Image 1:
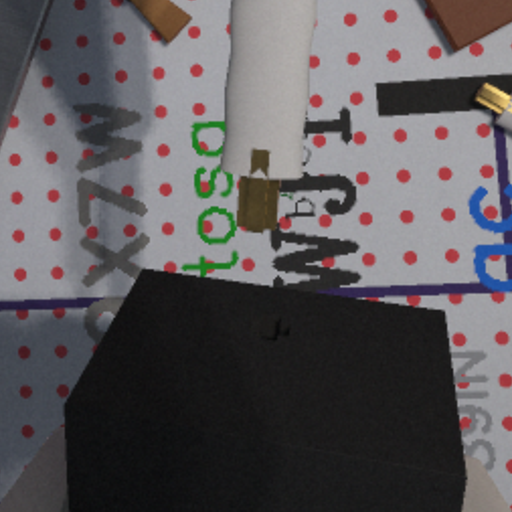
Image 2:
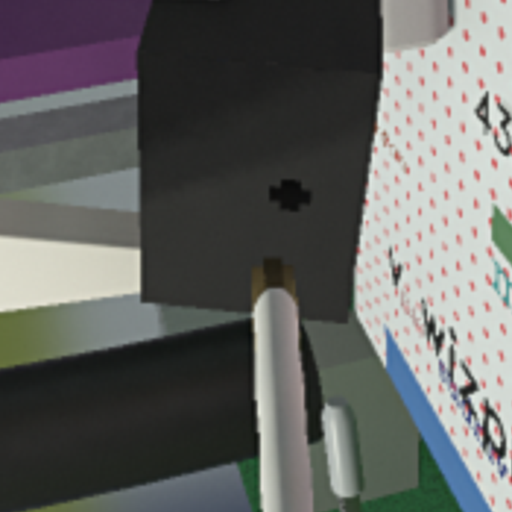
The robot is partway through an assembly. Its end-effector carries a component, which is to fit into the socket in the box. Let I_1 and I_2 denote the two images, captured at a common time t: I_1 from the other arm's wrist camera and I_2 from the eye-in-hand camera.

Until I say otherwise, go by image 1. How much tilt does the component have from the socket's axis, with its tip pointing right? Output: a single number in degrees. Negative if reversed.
-2
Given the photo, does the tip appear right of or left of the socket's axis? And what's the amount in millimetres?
left, 2 mm
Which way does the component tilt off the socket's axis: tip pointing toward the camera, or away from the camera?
toward
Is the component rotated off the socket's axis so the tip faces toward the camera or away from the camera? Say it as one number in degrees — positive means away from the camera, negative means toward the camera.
-7
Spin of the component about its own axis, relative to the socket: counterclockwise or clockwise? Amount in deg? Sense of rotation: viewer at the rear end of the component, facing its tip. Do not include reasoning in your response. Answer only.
counterclockwise, 3°
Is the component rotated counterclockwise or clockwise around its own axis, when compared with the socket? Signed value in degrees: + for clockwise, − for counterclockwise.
-3
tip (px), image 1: (256, 225)
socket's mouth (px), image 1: (269, 326)
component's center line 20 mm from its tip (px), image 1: (270, 40)
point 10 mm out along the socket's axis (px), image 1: (273, 248)
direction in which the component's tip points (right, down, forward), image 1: [-0.06, 0.98, 0.19]
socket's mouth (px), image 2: (290, 195)
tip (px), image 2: (272, 271)
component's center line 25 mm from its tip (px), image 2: (287, 507)
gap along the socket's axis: 13 mm
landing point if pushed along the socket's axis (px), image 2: (281, 182)
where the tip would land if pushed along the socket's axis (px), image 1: (251, 330)
